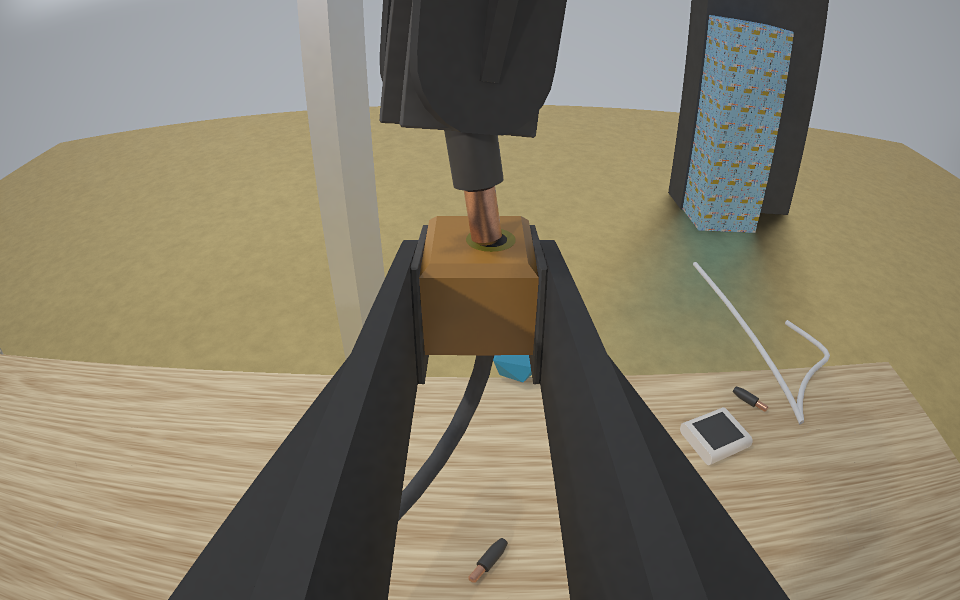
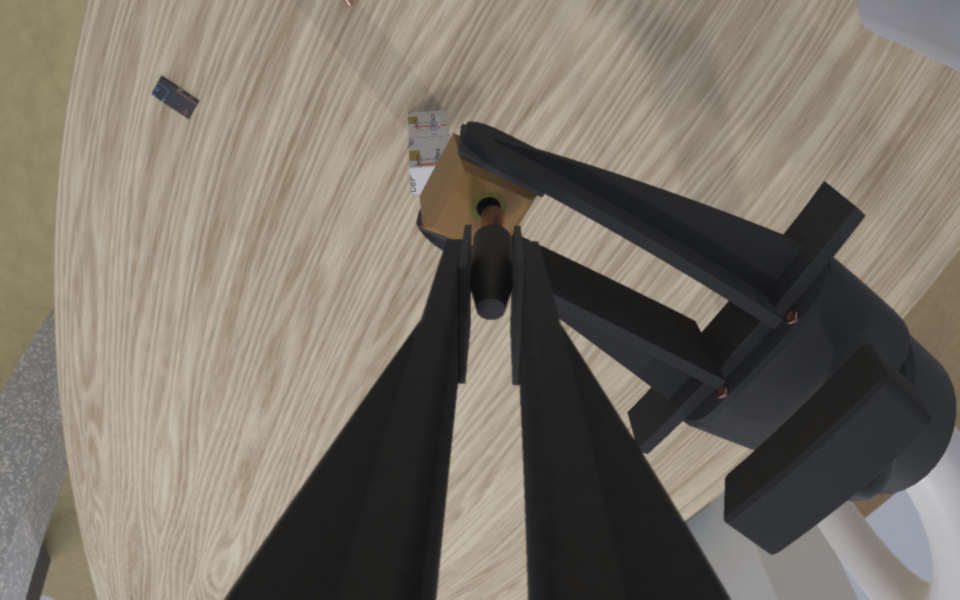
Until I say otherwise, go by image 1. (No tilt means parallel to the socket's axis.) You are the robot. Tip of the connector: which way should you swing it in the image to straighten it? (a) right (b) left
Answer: b
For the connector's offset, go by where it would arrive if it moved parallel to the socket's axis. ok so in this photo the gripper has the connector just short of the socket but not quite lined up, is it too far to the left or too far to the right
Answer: too far to the left
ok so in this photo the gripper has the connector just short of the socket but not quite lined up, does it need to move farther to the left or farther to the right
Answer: farther to the right
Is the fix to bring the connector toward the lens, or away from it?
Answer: Away from the lens, 1.6 mm.
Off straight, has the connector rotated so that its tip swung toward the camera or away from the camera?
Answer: Toward the camera
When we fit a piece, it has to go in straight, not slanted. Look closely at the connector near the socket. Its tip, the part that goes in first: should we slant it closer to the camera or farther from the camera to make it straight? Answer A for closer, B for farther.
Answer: B
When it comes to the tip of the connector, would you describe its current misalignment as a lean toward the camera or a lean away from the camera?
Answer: Toward
